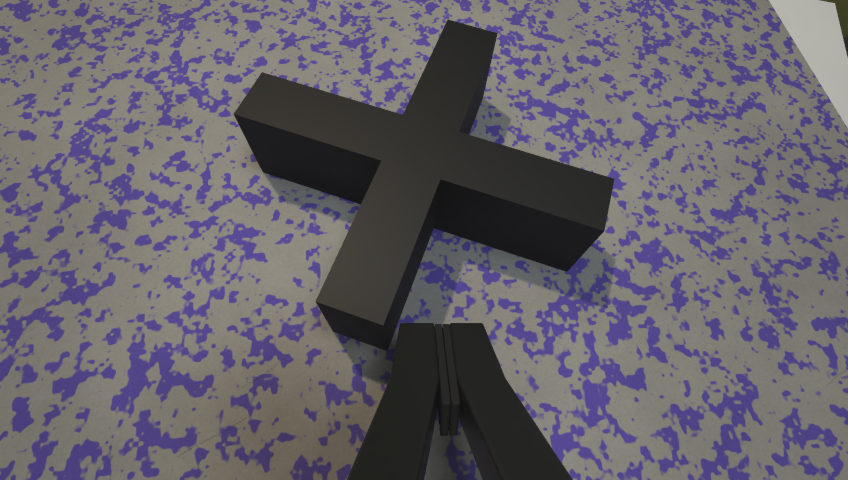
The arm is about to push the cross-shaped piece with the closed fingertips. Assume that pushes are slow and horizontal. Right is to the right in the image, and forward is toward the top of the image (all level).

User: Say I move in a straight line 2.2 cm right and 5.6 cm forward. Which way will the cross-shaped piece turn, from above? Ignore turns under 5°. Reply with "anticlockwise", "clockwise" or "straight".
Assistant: anticlockwise

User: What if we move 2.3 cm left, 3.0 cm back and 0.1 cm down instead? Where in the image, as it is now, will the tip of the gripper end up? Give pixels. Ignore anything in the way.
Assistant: (346, 461)

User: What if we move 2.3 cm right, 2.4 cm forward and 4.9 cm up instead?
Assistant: (575, 158)
